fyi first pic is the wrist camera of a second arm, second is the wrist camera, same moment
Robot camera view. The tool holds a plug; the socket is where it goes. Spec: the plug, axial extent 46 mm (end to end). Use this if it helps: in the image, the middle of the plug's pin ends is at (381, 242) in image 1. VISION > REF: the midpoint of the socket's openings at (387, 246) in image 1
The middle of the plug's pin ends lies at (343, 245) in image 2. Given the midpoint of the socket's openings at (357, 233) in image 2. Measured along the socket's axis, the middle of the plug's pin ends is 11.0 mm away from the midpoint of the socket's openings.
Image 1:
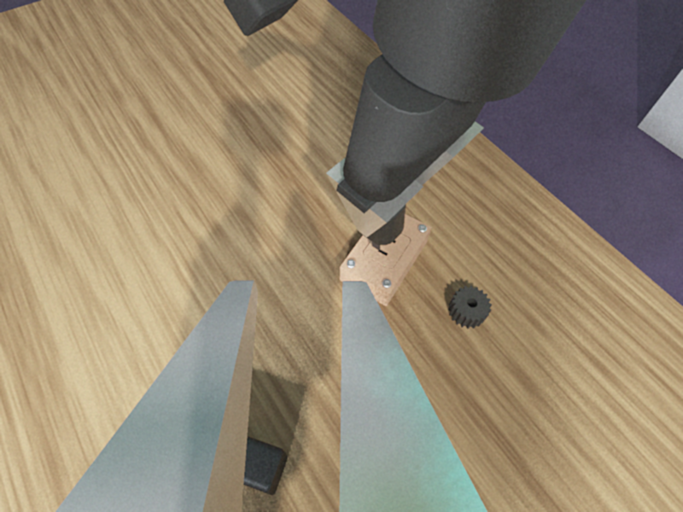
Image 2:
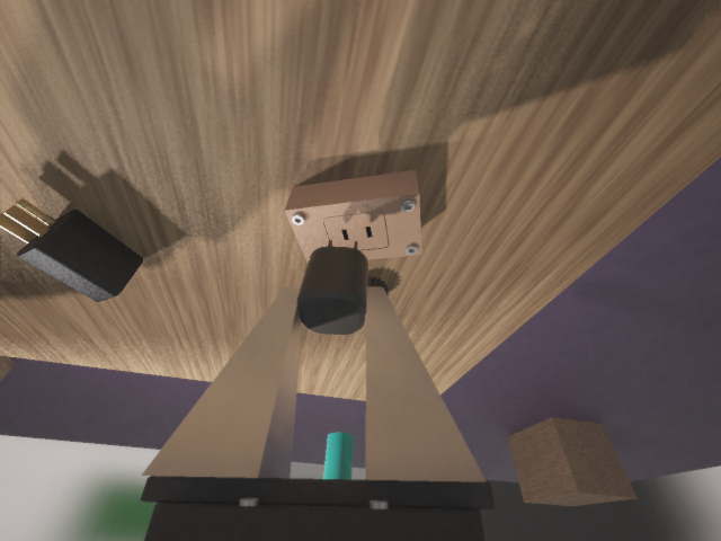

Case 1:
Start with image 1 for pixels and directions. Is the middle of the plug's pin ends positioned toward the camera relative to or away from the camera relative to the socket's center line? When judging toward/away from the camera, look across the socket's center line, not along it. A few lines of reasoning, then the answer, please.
Image 1: tip at (381, 242), socket at (387, 246)
Image 2: tip at (343, 245), socket at (357, 233)
Let g be the gap along the axis, d the offset away from image 1's camera, and s the offset to the right in image 1
s ≈ -4.3 mm
In image 1 it looks 2.0 mm out along the axis: 0.54 g + 0.84 d + 0.01 s = 2.0
In image 2 it looks 6.3 mm out along the axis: 0.65 g - 0.42 d + 0.63 s = 6.3
Solving: g = 10.9 mm, d = -4.6 mm
=> Toward
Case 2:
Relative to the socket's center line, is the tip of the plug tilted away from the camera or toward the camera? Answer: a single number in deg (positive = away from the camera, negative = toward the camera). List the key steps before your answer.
If it were straight, the plug would be seen about 33° from end-on
It's seen about 34° from end-on
Its tail end leans 34 - 33 = 1° away from the camera, so its tip points toward the camera
=> -1
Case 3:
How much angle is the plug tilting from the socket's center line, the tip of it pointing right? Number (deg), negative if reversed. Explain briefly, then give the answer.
Tip at (381, 242)
10 mm back along its center line: (381, 234)
If it were straight, that would be at (383, 234)
The difference has a component of 1.4 px left
At about 1.45 px/mm, that's 1.4 / 1.45 = 1.0 mm
Its tail end leans asin(1.0 / 10) = 6° that way, so its tip points right
=> 6
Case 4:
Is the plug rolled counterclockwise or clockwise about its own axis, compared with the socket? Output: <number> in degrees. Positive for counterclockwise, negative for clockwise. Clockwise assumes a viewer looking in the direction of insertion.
-9
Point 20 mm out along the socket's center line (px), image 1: (390, 231)
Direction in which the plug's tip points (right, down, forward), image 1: [0.08, 0.53, 0.84]
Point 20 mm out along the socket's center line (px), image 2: (355, 260)
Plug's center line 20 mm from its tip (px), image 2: (338, 272)
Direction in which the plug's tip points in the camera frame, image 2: [0.07, -0.67, 0.73]
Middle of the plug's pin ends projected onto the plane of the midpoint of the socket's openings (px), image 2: (345, 231)
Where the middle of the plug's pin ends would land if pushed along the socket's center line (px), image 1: (380, 250)
